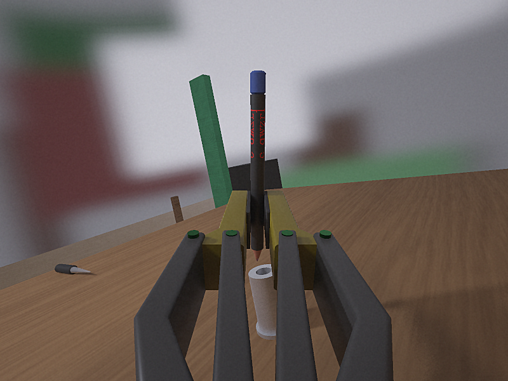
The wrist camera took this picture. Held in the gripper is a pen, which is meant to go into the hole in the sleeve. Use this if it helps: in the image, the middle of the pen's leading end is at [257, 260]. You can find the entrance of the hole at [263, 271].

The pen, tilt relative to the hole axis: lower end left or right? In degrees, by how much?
9.8° left
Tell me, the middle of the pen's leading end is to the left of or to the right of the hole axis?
left
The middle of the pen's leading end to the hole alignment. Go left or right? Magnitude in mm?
3 mm right
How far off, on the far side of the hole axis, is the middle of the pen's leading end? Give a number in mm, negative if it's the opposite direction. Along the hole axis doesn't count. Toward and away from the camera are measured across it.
-4
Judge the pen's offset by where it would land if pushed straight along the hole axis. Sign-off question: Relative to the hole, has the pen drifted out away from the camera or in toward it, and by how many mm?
In toward the camera, 4 mm
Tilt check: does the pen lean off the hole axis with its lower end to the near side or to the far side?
far side
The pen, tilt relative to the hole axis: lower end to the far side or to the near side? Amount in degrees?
11.9° to the far side
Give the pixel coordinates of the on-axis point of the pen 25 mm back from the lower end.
[257, 226]
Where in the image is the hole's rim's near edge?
[264, 274]
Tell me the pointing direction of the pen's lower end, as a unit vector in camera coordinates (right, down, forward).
[0.00, 0.95, 0.32]
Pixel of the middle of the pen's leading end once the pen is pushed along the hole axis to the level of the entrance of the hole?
[259, 274]
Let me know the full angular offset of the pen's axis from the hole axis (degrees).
15.4
